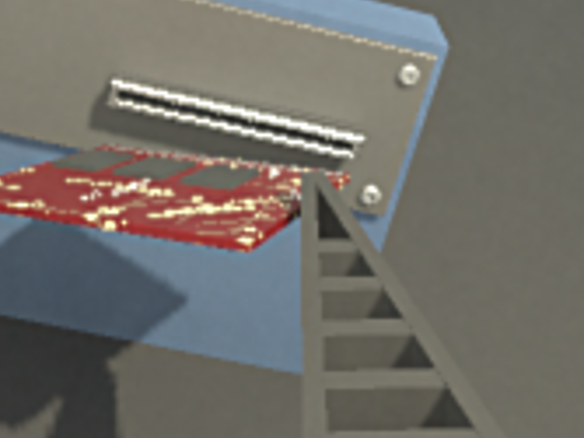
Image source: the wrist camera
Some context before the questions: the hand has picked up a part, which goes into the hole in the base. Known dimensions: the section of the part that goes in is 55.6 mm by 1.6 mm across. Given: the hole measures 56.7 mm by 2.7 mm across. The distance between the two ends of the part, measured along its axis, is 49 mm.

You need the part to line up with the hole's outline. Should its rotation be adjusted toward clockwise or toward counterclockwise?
It should be adjusted toward clockwise.
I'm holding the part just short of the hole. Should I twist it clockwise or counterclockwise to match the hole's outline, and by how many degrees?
Clockwise, 15.8 degrees.
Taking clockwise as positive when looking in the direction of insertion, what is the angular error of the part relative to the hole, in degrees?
-15.8°
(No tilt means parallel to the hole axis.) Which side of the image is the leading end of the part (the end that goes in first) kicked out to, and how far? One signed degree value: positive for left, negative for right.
-23.7°
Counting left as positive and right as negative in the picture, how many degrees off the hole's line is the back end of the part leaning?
23.7°
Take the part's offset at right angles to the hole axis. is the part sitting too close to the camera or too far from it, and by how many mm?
too close to the camera, 1.8 mm
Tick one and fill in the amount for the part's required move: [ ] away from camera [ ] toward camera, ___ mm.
Away from camera, 1.8 mm
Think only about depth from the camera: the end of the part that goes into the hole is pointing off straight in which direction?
Away from the camera
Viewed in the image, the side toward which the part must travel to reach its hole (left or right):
Right
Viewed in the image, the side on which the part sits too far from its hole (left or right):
Left
